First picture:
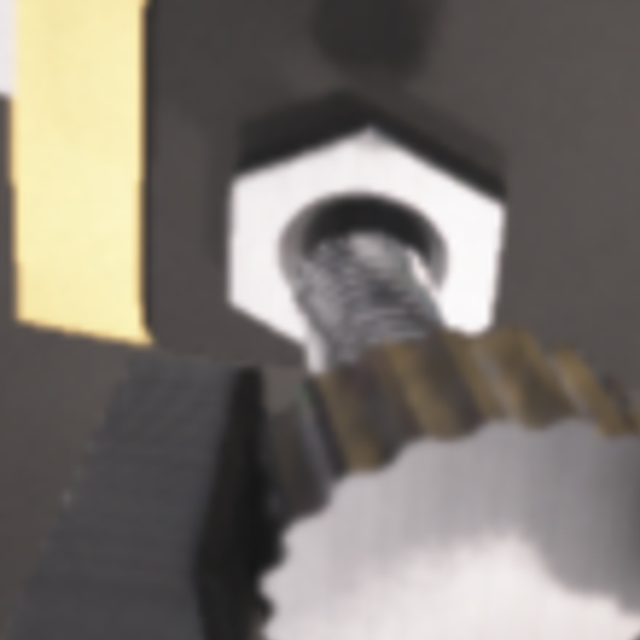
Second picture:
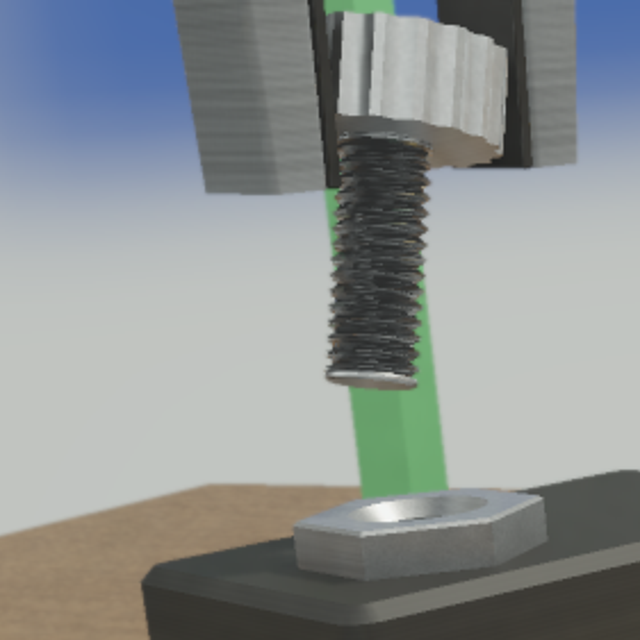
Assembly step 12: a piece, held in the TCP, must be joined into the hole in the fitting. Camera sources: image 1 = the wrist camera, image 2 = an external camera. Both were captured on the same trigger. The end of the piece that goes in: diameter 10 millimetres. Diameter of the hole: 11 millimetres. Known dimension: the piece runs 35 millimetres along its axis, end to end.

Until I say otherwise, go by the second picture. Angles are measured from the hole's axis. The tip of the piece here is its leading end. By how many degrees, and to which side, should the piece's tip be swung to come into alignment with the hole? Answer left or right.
10 degrees, right
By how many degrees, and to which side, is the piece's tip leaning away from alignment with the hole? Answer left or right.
10 degrees, left
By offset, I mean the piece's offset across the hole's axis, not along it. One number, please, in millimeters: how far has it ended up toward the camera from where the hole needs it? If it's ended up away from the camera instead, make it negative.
-5 mm
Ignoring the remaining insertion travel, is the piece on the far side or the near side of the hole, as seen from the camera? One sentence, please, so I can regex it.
It is on the far side.
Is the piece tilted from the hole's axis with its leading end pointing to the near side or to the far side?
near side
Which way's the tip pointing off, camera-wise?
Toward the camera.
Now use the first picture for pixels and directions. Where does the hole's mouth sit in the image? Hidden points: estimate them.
[363, 259]
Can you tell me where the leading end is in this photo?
[355, 285]
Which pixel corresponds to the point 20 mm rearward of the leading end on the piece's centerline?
[422, 438]
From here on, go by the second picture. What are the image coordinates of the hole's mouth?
[418, 508]
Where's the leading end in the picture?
[371, 384]
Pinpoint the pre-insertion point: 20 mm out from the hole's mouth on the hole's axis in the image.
[395, 311]
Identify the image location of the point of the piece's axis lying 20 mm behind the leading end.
[382, 188]
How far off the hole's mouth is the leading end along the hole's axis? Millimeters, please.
13 mm
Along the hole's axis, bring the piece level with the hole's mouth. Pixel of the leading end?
[385, 504]
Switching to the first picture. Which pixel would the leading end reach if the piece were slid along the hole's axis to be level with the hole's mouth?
[366, 201]
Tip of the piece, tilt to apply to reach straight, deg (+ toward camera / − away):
6°
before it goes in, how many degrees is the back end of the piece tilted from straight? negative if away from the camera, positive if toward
+6°
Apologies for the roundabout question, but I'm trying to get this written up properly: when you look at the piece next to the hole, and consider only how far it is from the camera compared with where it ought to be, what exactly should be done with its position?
Move it farther from the camera
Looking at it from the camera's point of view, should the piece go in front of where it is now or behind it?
behind
